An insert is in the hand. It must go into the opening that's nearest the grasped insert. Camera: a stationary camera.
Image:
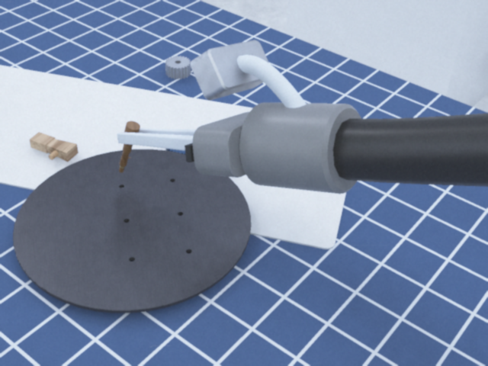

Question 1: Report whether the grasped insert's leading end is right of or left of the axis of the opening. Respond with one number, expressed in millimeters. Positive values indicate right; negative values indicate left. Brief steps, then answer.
Leading end at (121, 171), opening at (121, 186)
Gap along the axis ≈ 15.8 mm
Pushed straight in, it lands at (122, 184)
Its miss has a component of 0.9 px right
Scale that way ≈ 1.03 px/mm
Offset = 0.9 / 1.03 = 0.9 mm
Answer: 0.9
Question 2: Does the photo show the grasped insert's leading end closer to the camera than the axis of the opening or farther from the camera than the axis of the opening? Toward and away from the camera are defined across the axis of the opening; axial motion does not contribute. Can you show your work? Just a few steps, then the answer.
Leading end at (121, 171), opening at (121, 186)
Gap along the axis ≈ 15.8 mm
Pushed straight in, it lands at (122, 184)
Its miss has a component of 2.2 px farther from the camera
Scale that way ≈ 0.65 px/mm
Offset = 2.2 / 0.65 = 3.4 mm
Answer: farther
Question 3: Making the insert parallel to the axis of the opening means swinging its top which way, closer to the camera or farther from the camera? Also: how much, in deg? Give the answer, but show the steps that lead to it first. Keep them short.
Leading end at (121, 171)
50 mm back along its center line: (131, 131)
If it were straight, that would be at (116, 129)
The difference has a component of 1.8 px closer to the camera
At about 0.62 px/mm, that's 1.8 / 0.62 = 2.9 mm
Its top leans asin(2.9 / 50) = 3° that way, so its leading end points farther from the camera
Answer: farther, 3 deg
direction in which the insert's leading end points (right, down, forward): [-0.31, 0.73, 0.61]
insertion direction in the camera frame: [-0.03, 0.77, 0.64]
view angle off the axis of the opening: 50 deg
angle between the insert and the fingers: 57 deg
